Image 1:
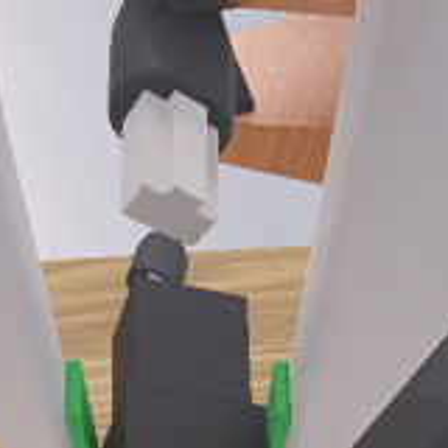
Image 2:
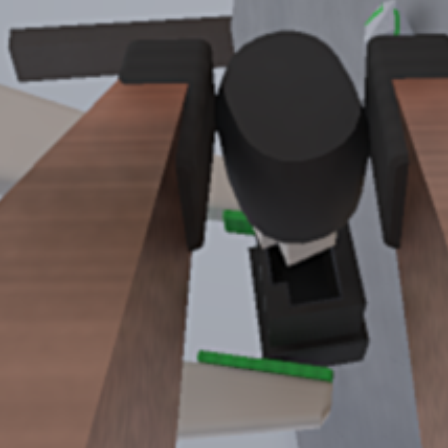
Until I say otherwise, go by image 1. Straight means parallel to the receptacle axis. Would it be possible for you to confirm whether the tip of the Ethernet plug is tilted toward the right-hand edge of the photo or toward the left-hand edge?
It is tilted toward the left-hand edge.

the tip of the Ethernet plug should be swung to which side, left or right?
right

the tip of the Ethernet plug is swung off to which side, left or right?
left

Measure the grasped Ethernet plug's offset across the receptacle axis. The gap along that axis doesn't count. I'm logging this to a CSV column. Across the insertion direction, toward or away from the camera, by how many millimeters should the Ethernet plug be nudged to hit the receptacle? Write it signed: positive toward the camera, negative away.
-2.3

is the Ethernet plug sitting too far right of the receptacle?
no
